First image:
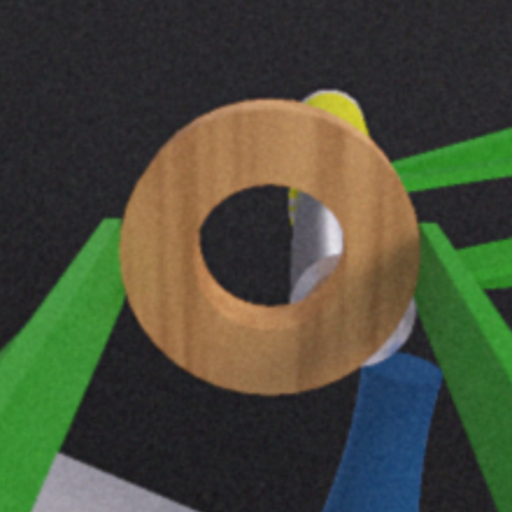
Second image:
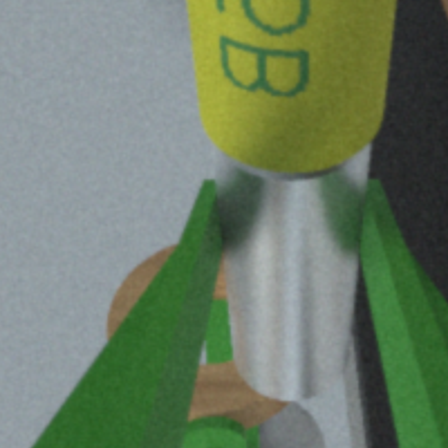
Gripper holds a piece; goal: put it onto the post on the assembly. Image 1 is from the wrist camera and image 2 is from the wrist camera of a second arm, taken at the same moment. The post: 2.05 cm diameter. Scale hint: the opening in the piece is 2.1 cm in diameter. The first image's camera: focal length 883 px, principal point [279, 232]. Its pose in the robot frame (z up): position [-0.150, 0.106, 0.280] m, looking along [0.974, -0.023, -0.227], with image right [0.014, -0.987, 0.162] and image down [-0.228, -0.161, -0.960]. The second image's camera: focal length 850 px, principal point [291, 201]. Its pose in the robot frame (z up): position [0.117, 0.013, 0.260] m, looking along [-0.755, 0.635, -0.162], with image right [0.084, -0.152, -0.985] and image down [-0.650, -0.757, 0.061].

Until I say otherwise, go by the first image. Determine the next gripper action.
Move the piece 12.3 mm right and 16.0 mm away from the camera. Then slide it straight on.
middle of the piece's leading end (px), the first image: [270, 239]
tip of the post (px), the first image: [353, 315]
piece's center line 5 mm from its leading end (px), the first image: [270, 250]
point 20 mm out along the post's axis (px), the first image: [360, 372]
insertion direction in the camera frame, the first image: [0.03, -0.31, 0.95]
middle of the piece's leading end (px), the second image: [212, 317]
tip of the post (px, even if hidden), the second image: [291, 353]
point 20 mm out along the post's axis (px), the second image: [291, 405]
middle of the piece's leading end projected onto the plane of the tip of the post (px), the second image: [209, 292]
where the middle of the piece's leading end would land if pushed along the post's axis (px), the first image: [272, 222]
